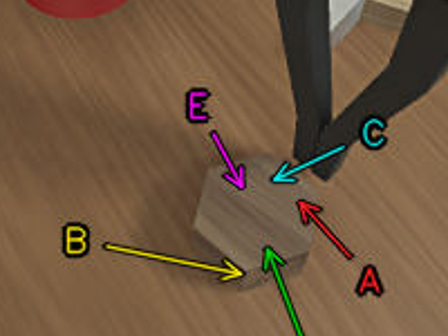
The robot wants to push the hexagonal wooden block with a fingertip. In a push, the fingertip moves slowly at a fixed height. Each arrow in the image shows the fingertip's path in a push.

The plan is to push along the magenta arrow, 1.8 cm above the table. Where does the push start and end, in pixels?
From (213, 133) to (241, 187)

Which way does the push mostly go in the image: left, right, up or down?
down

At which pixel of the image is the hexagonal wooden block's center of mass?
(255, 222)

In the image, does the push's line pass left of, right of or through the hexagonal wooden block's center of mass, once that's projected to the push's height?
Through it

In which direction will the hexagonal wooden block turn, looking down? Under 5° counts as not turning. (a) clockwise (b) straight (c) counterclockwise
b
